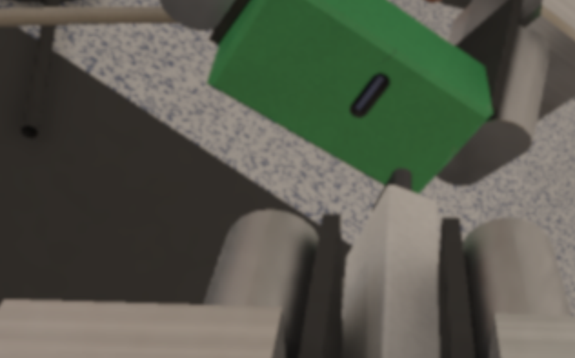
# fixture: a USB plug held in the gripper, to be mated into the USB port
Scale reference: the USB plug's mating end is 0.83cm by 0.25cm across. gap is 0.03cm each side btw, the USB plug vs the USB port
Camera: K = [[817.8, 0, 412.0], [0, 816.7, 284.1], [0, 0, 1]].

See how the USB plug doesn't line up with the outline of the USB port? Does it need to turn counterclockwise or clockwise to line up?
clockwise
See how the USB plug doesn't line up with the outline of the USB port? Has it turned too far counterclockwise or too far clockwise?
counterclockwise
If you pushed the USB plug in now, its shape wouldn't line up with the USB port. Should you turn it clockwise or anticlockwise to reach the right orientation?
Turn it clockwise.
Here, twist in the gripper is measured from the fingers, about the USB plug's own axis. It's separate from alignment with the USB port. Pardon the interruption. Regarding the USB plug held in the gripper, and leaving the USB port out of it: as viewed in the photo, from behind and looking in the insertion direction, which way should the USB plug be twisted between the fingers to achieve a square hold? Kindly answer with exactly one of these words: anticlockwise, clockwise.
anticlockwise
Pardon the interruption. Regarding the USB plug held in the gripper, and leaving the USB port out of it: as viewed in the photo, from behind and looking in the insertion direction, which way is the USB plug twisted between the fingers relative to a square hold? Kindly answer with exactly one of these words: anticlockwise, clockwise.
clockwise
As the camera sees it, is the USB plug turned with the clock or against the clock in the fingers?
with
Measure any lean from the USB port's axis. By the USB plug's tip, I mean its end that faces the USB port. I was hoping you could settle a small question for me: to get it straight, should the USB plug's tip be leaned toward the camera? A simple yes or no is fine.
No
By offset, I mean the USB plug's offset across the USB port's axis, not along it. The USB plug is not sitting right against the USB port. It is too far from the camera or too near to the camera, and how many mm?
Too near to the camera, by 3.7 mm.
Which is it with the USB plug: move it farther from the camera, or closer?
Move it farther from the camera, 3.7 mm.
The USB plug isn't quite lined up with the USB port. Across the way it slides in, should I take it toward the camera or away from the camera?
away
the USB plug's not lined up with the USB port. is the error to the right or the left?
to the right
